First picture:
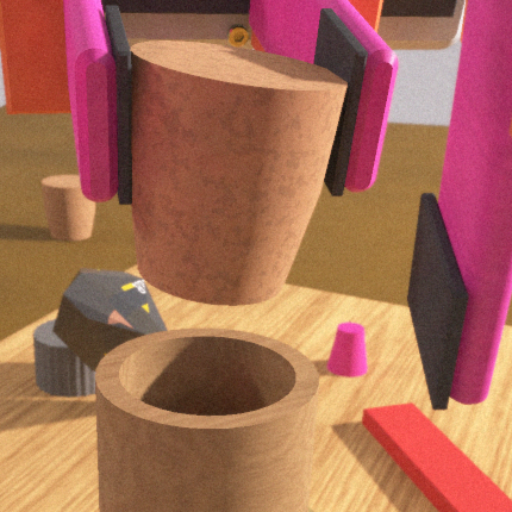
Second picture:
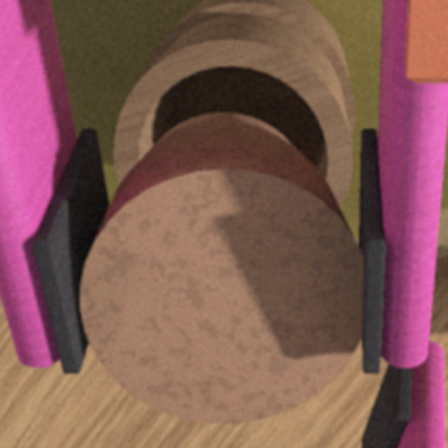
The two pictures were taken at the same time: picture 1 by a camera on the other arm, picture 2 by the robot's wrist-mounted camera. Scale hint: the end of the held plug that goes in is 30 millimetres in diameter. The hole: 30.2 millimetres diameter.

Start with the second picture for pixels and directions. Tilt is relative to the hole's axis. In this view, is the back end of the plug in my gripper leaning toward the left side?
No
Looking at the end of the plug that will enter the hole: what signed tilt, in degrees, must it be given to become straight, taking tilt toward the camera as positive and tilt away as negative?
-3°
